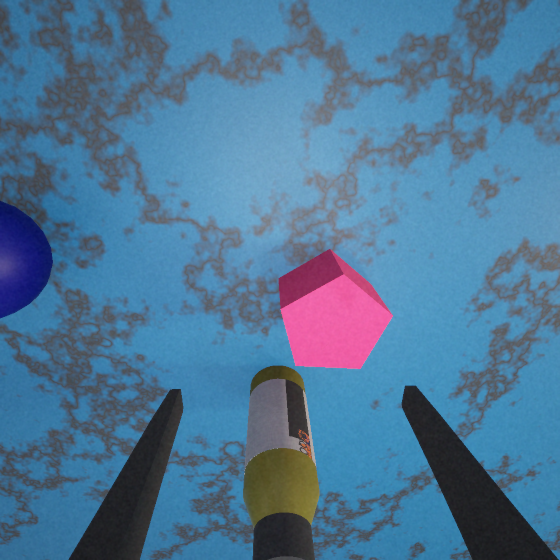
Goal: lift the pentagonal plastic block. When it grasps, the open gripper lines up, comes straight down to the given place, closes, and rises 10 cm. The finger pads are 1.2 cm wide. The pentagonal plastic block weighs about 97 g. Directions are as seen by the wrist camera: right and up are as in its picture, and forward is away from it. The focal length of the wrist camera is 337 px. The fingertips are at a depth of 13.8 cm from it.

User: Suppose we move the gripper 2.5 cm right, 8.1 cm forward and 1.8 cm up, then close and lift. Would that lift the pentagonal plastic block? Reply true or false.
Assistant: true

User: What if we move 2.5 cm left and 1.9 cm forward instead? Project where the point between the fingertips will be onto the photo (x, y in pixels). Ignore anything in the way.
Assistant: (238, 382)

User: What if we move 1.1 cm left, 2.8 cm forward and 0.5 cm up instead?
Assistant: (268, 367)

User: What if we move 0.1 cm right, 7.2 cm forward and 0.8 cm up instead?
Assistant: (291, 343)
